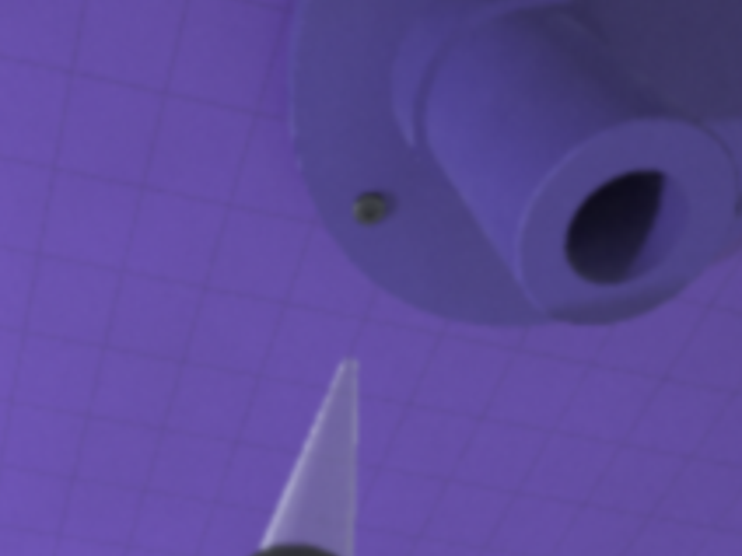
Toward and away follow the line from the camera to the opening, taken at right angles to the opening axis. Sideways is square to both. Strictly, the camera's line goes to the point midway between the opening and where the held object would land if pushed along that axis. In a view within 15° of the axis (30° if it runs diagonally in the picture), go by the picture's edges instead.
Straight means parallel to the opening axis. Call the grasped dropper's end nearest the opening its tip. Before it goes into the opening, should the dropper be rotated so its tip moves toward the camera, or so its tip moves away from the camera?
It should be rotated so its tip moves toward the camera.
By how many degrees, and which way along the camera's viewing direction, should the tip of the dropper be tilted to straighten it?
11.0° toward the camera
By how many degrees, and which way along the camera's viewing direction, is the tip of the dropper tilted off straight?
11.0° away from the camera
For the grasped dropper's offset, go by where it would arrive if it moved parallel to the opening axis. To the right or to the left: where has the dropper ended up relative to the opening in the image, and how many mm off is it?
To the left, 34 mm
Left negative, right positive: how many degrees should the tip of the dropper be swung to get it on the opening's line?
-12.0°
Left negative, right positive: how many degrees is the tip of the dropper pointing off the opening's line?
12.0°
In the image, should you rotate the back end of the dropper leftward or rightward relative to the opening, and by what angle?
Rightward, 12.0°
